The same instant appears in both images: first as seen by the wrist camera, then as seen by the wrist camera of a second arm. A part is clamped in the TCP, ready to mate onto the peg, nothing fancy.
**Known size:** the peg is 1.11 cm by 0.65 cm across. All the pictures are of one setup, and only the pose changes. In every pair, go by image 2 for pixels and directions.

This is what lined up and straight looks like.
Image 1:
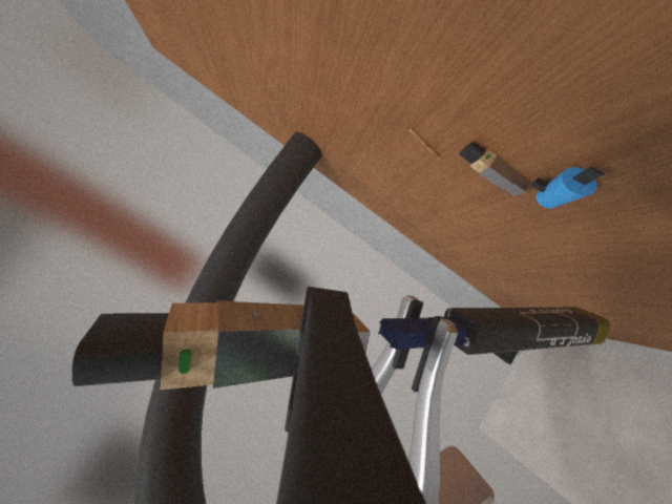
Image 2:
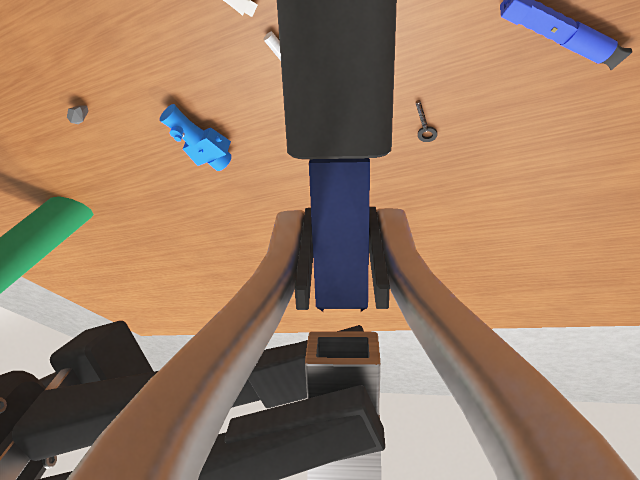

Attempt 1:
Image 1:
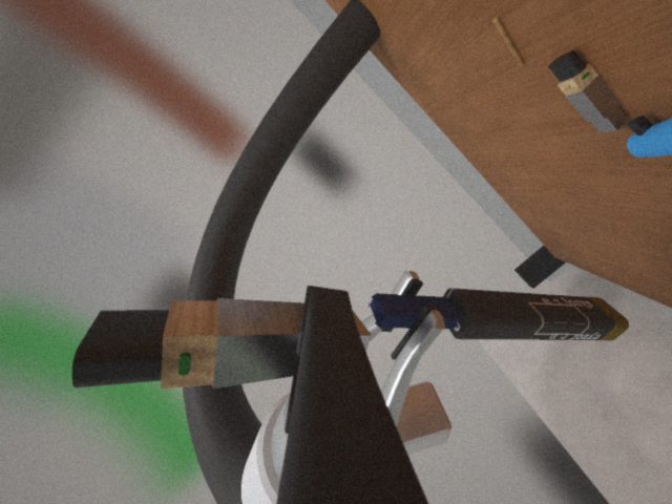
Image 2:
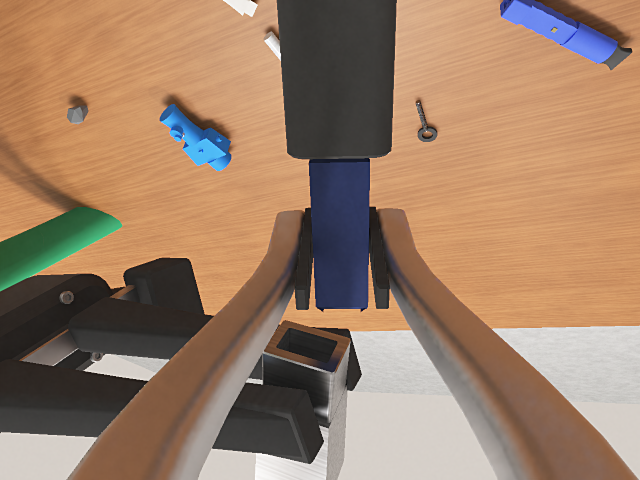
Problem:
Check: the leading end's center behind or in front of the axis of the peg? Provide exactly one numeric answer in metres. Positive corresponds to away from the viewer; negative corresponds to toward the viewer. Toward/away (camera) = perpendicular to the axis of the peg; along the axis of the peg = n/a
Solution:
-0.004

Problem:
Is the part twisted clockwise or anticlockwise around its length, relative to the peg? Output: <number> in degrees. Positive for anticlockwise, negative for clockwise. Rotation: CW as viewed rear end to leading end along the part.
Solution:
17

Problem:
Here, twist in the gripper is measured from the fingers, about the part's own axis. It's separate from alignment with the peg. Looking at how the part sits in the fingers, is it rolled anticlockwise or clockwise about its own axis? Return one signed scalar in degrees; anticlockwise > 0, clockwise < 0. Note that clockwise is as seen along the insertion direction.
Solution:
-6

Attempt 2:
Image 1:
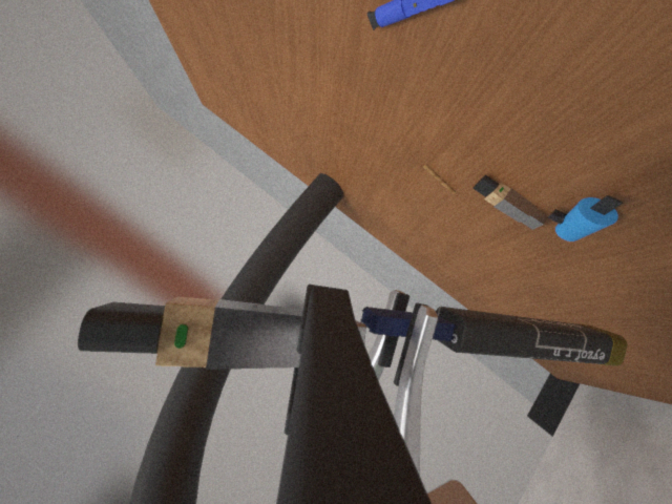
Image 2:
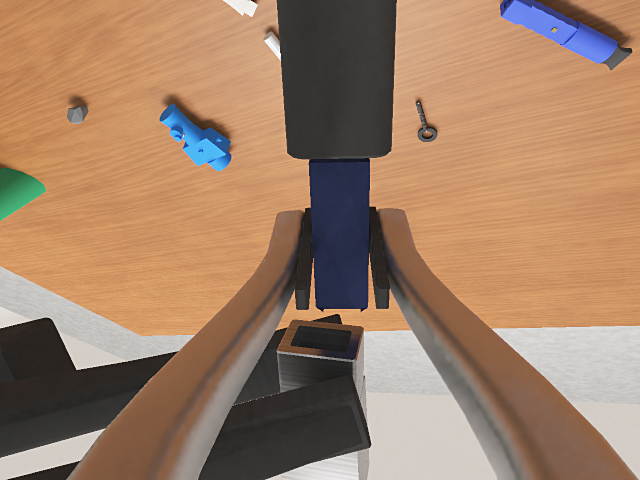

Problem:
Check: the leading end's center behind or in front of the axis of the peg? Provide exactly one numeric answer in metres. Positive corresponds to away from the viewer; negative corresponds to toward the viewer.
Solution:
-0.005

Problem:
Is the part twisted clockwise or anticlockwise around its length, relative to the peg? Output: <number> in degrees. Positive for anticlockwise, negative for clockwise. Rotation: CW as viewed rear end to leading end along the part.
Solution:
10

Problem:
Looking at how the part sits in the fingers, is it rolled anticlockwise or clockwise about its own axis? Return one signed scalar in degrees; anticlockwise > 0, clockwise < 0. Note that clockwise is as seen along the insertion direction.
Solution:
17

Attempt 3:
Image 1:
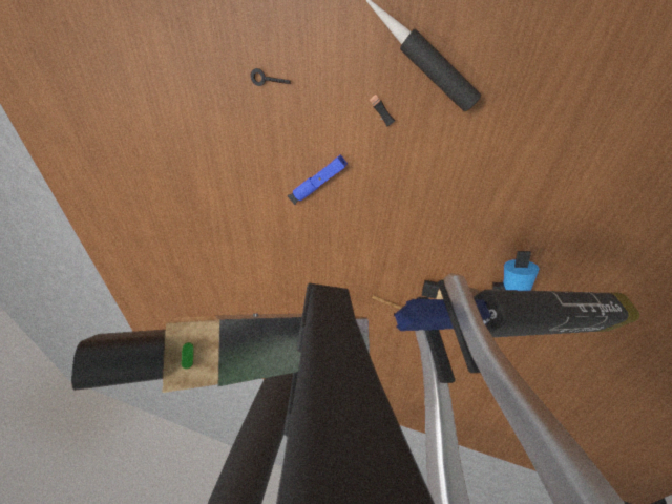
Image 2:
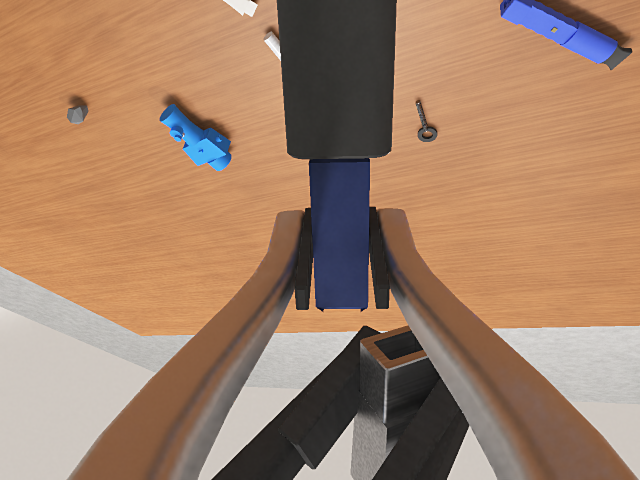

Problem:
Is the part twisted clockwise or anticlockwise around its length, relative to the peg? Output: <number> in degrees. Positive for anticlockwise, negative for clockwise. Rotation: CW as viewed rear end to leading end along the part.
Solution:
-27

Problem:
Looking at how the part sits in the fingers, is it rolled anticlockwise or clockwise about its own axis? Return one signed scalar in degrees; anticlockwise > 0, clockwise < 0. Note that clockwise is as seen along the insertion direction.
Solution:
23

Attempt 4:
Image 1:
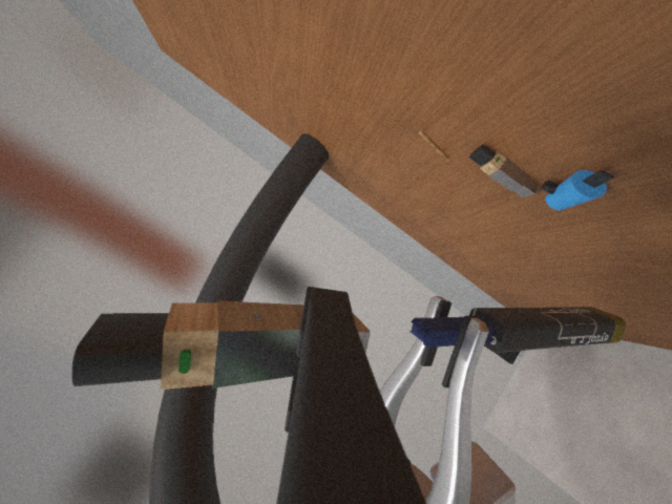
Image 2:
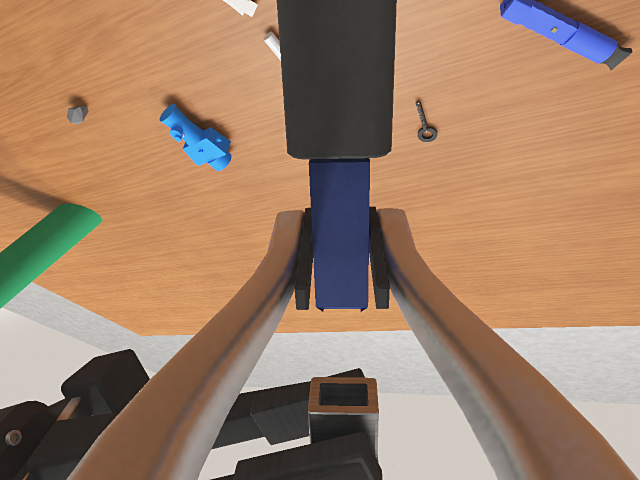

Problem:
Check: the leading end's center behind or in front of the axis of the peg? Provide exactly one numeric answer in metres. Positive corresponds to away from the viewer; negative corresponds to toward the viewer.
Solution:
0.000

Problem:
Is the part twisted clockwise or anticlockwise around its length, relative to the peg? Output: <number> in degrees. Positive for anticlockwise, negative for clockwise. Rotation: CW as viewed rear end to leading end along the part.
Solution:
0

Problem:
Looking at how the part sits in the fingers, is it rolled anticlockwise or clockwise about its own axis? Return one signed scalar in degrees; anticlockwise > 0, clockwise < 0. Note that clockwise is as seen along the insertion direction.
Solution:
0
